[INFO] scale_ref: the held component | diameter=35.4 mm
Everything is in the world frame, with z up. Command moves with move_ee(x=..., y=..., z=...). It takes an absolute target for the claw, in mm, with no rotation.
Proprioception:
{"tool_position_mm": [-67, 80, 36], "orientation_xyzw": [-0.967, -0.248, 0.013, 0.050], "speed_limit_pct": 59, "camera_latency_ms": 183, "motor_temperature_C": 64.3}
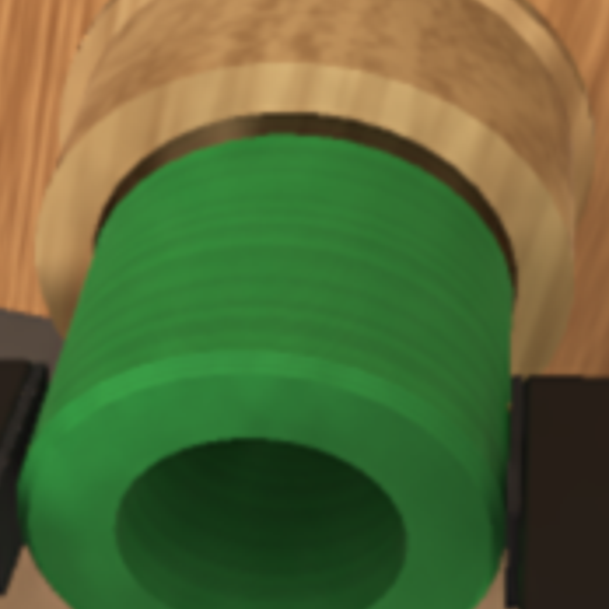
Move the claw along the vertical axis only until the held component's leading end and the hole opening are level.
move_ee(x=-67, y=80, z=34)

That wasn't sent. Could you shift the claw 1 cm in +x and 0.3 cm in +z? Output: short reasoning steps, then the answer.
Now at [-67, 80, 36]
Move by [10, 0, 3]
x: -67 + 10 = -57
y: 80 + 0 = 80
z: 36 + 3 = 39
Answer: move_ee(x=-57, y=80, z=39)
